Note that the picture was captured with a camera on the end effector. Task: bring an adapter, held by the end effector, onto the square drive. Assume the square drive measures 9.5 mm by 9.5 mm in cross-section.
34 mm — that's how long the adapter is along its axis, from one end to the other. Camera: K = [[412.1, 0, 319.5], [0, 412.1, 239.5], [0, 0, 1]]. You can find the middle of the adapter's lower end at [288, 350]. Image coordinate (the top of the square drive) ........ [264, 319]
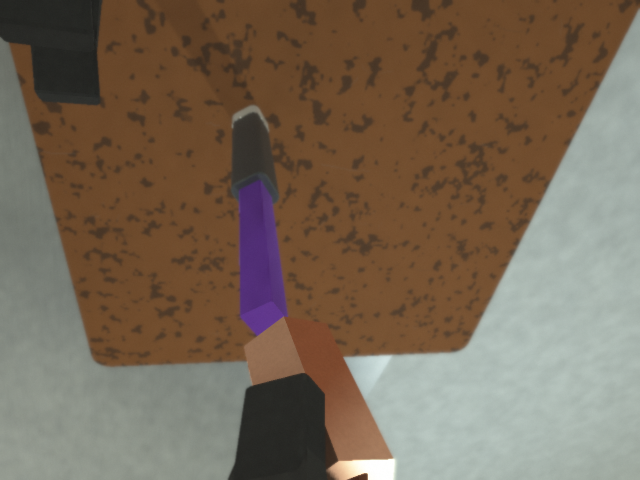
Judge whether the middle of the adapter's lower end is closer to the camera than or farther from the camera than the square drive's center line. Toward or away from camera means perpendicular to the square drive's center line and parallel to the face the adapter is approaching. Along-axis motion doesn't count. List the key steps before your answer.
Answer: Leading end at [288, 350], square drive at [264, 319]
Gap along the axis ≈ 12.5 mm
Pushed straight on, it lands at [283, 311]
Its miss has a component of 5.1 px closer to the camera
Scale that way ≈ 2.73 px/mm
Offset = 5.1 / 2.73 = 1.9 mm
=> closer
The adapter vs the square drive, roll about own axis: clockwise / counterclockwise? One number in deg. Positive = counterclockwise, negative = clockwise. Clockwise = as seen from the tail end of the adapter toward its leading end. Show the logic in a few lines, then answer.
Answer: Across its leading end, its midline runs from [247, 362] to [327, 339]
Matched to the square drive, that would run from [252, 372] to [323, 329]
So it's rolled about 23° clockwise
=> -23
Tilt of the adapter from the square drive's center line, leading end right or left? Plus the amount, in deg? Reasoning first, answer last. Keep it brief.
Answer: Leading end at [288, 350]
20 mm back along its center line: [314, 424]
If it were straight, that would be at [298, 432]
The difference has a component of 16.7 px right
At about 5.17 px/mm, that's 16.7 / 5.17 = 3.2 mm
Its tail end leans asin(3.2 / 20) = 9° that way, so its leading end points left
=> left, 9 degrees
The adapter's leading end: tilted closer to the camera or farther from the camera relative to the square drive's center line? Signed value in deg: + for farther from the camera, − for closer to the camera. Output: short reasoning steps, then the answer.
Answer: Leading end at [288, 350]
20 mm back along its center line: [314, 424]
If it were straight, that would be at [298, 432]
The difference has a component of 3.7 px closer to the camera
At about 2.78 px/mm, that's 3.7 / 2.78 = 1.3 mm
Its tail end leans asin(1.3 / 20) = 4° that way, so its leading end points farther from the camera
=> 4
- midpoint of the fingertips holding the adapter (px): [319, 425]
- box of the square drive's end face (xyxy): [239, 300, 289, 336]
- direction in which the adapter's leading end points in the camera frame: [-0.32, -0.50, 0.80]
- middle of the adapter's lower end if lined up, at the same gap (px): [267, 358]
